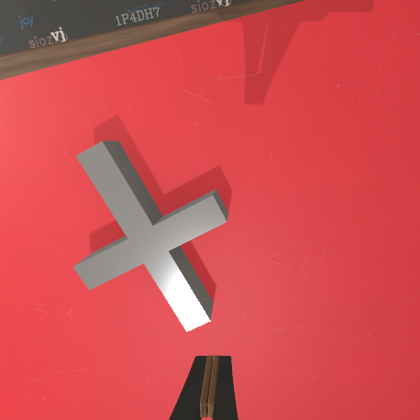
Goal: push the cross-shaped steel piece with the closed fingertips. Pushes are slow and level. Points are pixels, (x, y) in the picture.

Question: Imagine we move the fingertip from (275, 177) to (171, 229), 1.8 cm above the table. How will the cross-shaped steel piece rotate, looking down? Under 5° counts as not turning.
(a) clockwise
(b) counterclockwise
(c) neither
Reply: c
